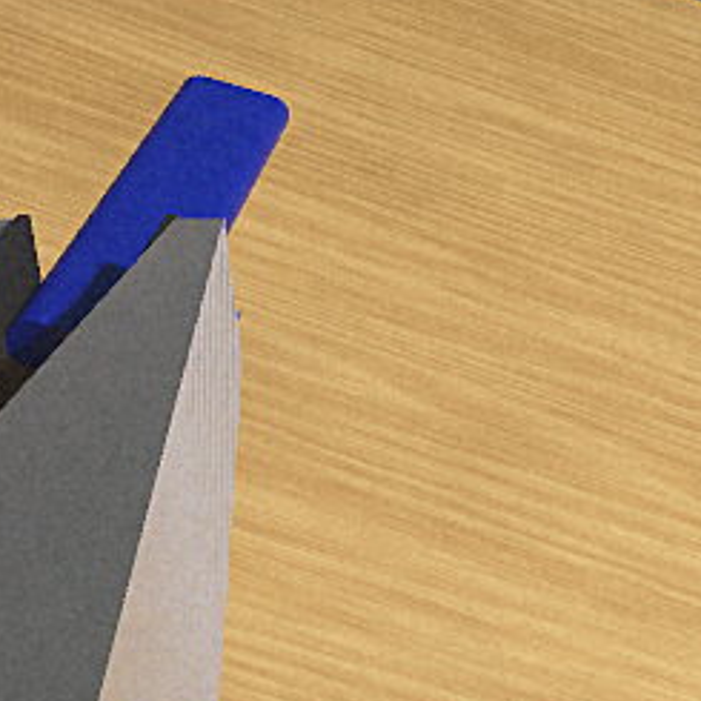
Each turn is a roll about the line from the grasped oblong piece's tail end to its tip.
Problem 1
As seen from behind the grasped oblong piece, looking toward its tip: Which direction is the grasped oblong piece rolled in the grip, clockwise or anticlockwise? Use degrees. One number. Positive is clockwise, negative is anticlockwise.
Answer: 17
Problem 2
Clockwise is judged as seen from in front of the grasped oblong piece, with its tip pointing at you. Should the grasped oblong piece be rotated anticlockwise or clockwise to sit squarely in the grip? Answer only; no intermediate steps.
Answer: clockwise
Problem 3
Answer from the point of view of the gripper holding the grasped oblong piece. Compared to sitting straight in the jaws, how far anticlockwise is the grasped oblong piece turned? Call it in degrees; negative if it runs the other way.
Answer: -17
